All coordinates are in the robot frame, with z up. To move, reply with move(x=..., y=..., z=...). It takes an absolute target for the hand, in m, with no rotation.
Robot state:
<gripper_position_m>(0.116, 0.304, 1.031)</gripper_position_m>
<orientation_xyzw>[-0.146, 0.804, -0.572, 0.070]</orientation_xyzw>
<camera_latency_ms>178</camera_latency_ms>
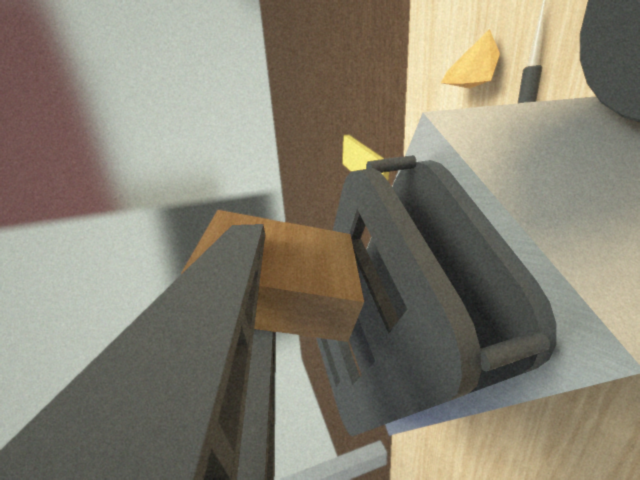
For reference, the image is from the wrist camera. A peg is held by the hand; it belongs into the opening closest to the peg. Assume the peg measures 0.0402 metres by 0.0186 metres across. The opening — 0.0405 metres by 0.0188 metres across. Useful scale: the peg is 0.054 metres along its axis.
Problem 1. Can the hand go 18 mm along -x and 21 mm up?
move(x=0.098, y=0.304, z=1.052)

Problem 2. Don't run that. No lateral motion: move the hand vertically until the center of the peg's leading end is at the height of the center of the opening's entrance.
move(x=0.116, y=0.304, z=1.023)
